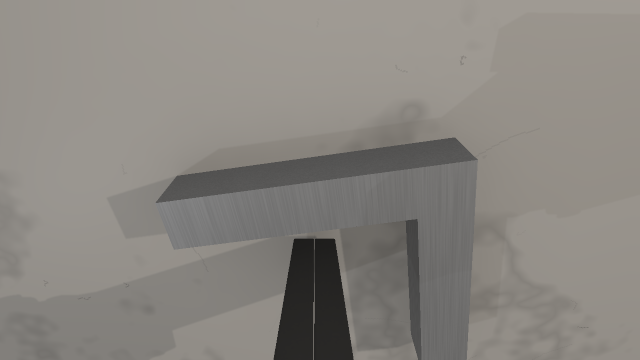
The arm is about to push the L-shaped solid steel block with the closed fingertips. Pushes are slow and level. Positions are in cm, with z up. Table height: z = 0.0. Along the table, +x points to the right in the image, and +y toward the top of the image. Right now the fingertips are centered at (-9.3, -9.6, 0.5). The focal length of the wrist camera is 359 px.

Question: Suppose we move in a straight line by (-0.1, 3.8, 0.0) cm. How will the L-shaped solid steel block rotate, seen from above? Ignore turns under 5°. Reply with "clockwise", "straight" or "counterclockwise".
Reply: clockwise
